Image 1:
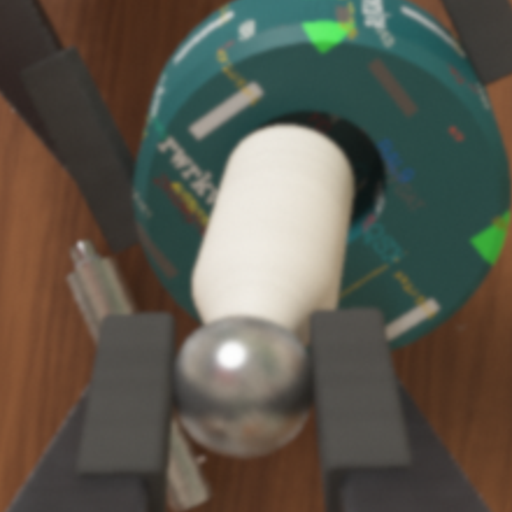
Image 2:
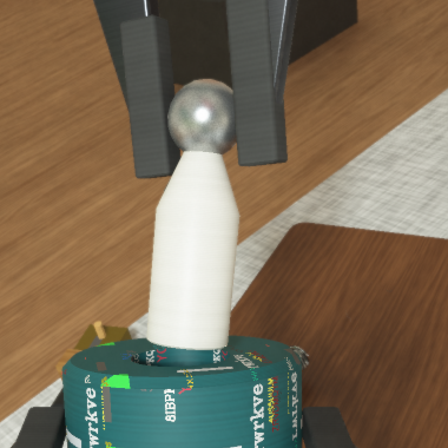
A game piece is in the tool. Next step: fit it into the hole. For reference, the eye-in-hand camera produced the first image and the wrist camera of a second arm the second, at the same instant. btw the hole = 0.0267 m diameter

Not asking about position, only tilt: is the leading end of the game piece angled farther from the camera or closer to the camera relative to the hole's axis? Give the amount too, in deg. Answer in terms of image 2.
0°
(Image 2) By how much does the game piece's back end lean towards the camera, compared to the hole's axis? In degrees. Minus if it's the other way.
0
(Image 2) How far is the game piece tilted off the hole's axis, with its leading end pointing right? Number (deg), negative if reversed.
-7
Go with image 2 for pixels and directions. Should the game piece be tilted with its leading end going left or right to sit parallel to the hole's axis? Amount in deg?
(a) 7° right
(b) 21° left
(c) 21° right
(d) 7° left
a
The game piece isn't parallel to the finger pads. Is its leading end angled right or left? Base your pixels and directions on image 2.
Left
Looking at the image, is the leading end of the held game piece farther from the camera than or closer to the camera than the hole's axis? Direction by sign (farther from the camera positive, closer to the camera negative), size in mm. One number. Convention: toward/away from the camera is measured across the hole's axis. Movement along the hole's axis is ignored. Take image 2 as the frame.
-3
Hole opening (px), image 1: x=308, y=183
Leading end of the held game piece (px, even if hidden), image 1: x=289, y=182
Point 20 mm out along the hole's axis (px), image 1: x=309, y=237
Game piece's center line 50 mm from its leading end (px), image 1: x=249, y=356
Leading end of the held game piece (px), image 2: x=186, y=342
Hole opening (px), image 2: x=180, y=356
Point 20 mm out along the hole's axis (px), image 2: x=177, y=281
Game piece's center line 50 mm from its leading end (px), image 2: x=203, y=146
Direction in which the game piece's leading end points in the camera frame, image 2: [-0.08, 0.98, 0.17]
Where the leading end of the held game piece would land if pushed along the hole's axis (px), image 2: x=187, y=358
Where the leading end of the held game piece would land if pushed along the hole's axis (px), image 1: x=289, y=171
